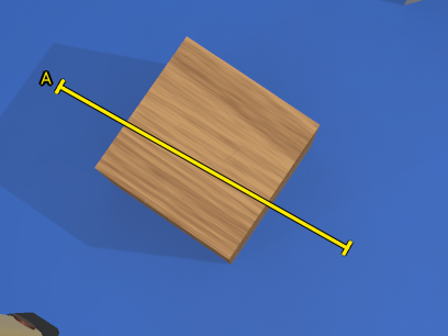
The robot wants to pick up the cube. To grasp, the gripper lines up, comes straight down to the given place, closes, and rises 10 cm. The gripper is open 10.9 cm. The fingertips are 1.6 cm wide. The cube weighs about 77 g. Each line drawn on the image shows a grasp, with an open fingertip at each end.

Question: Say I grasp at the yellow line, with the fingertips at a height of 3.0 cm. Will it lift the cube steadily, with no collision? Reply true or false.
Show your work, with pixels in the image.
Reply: Open fingertips: (59, 86) and (347, 248)
Way in: clear.
The fingers overlap it by 2.1 cm from their tips.
Width at the pads: 5.1 cm
Once gripped, the pads press on it about 5° from head-on.
Weight: about 77 g
Center of mass: (210, 156), 0.5 cm horizontally from the middle of where it's gripped
The pads can hold that.
Answer: true
